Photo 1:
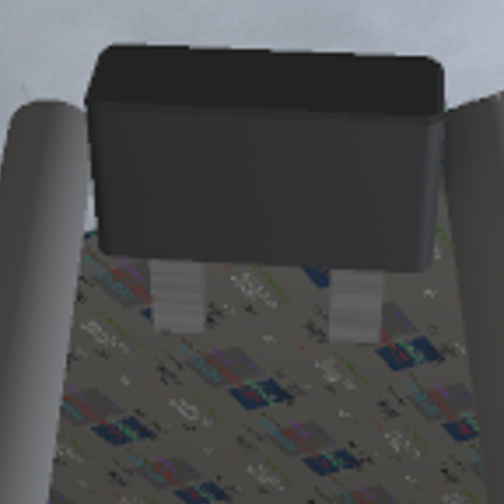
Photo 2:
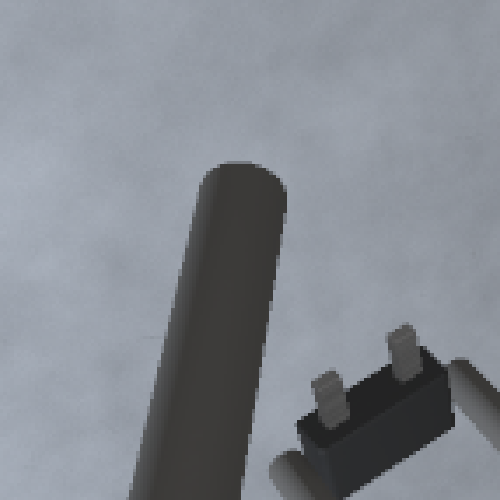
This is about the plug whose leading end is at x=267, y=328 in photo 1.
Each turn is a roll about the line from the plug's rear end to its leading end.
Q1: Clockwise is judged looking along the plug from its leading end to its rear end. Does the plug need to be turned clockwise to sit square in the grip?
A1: Yes
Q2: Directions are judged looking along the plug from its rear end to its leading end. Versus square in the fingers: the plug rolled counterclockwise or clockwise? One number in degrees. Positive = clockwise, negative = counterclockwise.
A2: 5
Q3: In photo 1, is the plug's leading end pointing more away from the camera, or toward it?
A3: Away
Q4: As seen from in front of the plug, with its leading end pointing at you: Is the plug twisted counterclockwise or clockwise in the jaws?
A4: Counterclockwise
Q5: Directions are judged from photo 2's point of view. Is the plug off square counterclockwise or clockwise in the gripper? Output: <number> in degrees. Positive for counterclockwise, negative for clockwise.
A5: 5
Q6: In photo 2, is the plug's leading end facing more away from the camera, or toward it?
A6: Toward
